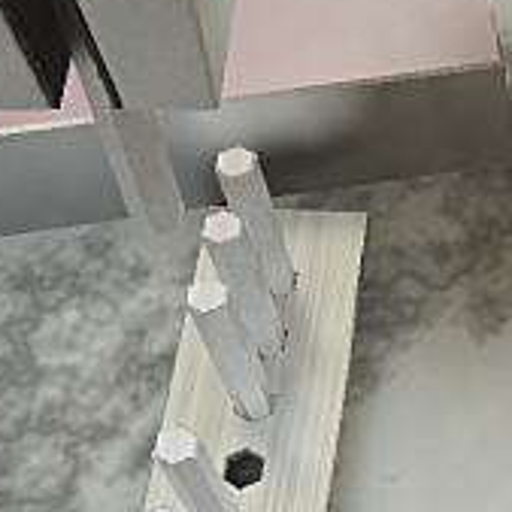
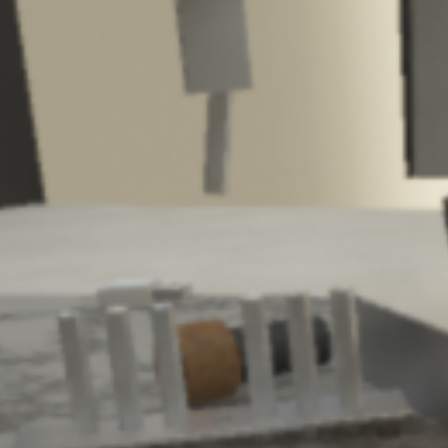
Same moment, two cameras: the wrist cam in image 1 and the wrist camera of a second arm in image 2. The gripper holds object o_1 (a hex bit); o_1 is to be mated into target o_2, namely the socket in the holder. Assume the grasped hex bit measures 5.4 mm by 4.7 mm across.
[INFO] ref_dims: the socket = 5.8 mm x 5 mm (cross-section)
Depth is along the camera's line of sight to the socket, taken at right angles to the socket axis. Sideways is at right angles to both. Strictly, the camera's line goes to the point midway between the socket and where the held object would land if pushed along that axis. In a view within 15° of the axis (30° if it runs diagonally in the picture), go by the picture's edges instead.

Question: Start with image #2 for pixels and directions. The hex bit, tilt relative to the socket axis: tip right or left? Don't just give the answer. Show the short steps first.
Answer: Tip at [215, 194]
20 mm back along its center line: [220, 97]
If it were straight, that would be at [204, 97]
The difference has a component of 16.4 px right
At about 4.84 px/mm, that's 16.4 / 4.84 = 3.4 mm
Its top leans asin(3.4 / 20) = 10° that way, so its tip points left
Answer: left

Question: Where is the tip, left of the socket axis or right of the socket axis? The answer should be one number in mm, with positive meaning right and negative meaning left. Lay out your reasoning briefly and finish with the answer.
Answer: Tip at [215, 194], socket at [220, 419]
Gap along the axis ≈ 49.1 mm
Pushed straight in, it lands at [241, 418]
Its miss has a component of 20.0 px right
Scale that way ≈ 4.53 px/mm
Offset = 20.0 / 4.53 = 4.4 mm
Answer: 4.4

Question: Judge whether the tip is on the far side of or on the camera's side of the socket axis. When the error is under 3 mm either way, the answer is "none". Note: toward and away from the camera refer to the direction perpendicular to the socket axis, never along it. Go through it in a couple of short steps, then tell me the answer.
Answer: Image #2: tip at [215, 194], socket at [220, 419]
Image #1: tip at [160, 219], socket at [243, 468]
Let g be the gap along the axis, d the offset away from image #2's camera, and s the offset to the right in image #2
s ≈ 4.4 mm
In image #2 it looks 47.5 mm out along the axis: 0.97 g + 0.22 d = 47.5
In image #1 it looks 3.9 mm across the axis (right is positive): -0.85 d + 0.52 s = 3.9
Solving: g = 49.4 mm, d = -1.9 mm
Answer: none

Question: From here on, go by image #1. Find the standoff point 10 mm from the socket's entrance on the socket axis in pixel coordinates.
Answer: [225, 434]

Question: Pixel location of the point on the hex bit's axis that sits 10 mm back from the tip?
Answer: [134, 143]

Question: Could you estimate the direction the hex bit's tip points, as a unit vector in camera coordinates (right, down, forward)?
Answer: [0.00, 0.61, 0.79]

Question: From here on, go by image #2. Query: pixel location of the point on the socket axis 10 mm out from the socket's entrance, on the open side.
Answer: [215, 375]

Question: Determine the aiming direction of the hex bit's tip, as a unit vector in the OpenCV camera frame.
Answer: [-0.10, 0.96, 0.26]

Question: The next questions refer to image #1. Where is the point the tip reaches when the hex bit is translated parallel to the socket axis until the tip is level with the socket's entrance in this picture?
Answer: [261, 438]
